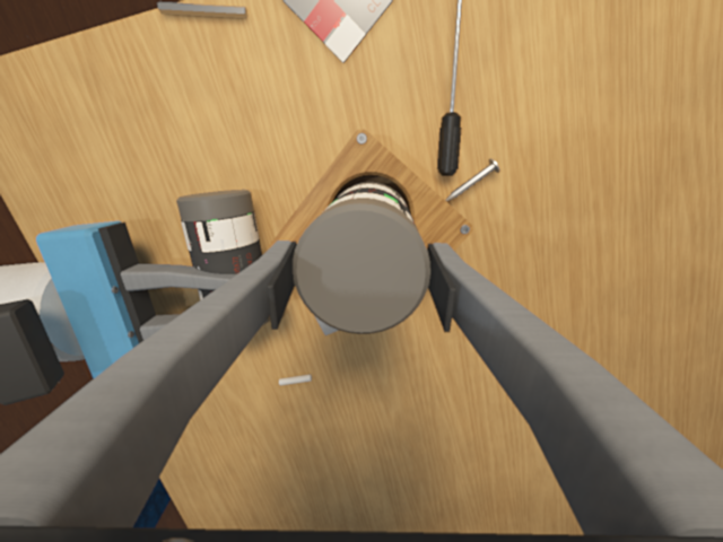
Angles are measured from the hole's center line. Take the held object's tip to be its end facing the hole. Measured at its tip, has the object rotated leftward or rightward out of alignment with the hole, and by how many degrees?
Rightward, 3°
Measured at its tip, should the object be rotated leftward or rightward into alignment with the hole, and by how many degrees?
Leftward, 3°
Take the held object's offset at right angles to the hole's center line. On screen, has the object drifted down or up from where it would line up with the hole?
Down
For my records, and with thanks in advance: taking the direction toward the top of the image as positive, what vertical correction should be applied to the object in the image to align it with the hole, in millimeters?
+1.9 mm
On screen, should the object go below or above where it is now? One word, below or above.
above
